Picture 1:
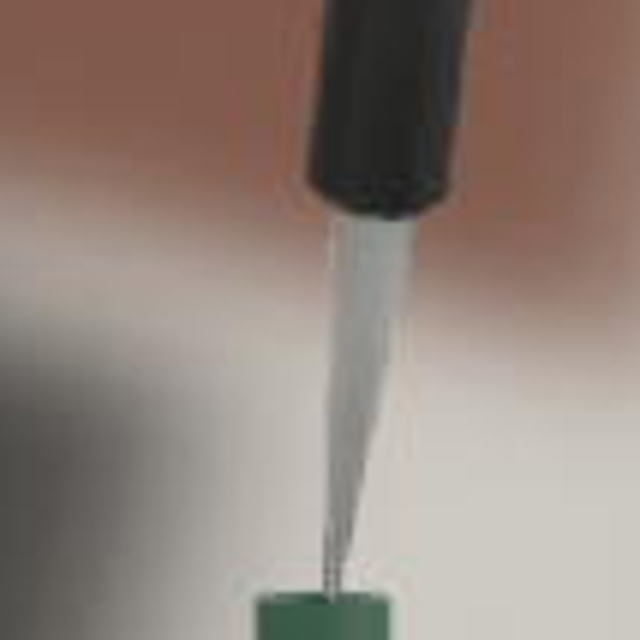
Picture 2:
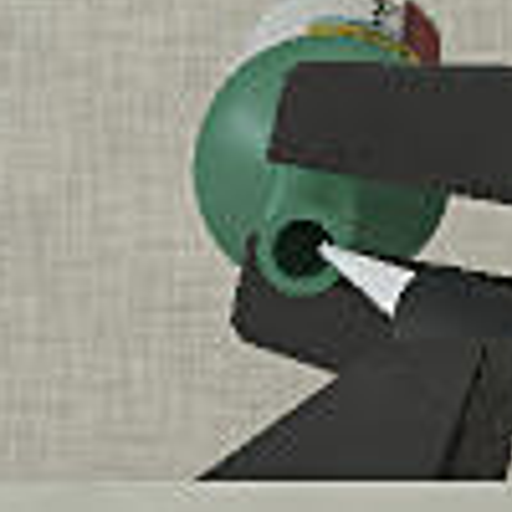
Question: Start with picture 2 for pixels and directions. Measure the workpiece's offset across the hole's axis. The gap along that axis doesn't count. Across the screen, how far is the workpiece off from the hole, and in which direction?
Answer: 2 mm to the right

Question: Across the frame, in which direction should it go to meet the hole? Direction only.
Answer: left

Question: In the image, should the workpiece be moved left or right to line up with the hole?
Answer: Left

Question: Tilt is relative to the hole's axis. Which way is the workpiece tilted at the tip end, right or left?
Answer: Left

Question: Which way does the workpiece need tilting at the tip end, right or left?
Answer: Right

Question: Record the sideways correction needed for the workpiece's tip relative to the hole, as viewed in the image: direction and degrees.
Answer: Right, 24°
